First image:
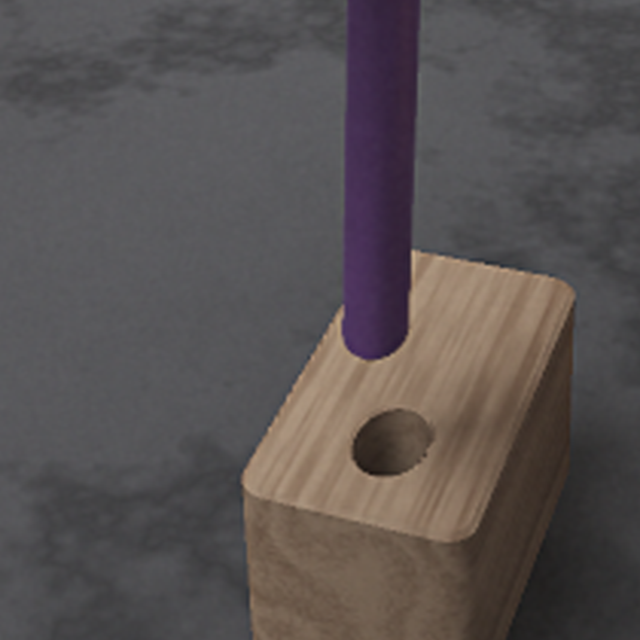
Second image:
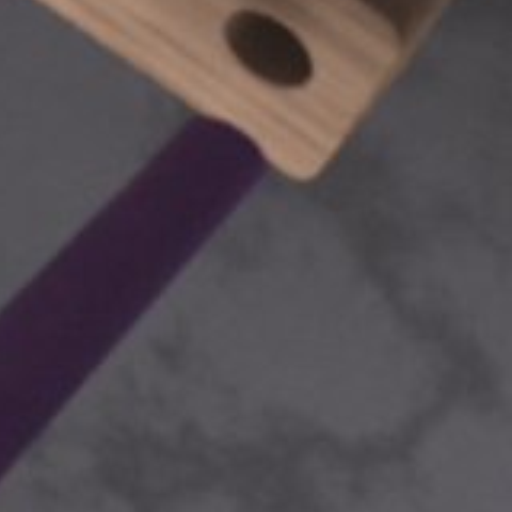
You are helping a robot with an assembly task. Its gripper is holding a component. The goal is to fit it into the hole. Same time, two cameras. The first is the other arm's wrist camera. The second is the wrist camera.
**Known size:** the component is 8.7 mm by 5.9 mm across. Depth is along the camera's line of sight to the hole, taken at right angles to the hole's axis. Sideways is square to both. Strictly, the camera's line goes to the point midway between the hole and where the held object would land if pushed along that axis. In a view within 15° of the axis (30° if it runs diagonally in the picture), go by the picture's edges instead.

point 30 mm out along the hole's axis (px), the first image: [386, 172]
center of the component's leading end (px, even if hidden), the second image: [227, 146]
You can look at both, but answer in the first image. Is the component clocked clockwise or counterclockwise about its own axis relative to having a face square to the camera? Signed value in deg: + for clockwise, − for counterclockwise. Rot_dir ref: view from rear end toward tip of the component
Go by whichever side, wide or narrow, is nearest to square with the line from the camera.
10
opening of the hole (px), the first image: [391, 439]
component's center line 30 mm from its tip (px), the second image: [59, 327]
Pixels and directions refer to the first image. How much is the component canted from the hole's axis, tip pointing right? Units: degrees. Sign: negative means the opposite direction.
-2
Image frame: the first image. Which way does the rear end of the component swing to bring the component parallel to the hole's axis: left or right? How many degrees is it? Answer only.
left, 2°
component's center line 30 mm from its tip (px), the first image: [382, 42]
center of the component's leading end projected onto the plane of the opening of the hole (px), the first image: [378, 463]
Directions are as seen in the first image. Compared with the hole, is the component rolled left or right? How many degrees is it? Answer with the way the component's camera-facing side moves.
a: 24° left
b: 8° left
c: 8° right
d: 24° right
c
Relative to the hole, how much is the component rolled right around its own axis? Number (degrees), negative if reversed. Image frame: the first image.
8
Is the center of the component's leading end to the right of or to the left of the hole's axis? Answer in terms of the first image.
left
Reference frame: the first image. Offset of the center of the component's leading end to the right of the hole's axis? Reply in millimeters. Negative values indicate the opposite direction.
-1.3
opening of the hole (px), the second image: [266, 50]
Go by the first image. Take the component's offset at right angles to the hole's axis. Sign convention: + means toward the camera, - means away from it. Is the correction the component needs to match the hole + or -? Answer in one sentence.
The correction is -.
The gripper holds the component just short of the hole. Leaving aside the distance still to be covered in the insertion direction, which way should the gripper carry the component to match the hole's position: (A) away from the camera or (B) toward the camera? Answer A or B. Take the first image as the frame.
A
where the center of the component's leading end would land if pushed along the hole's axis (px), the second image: [295, 71]
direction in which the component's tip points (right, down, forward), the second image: [0.51, -0.63, 0.58]
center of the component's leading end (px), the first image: [375, 333]
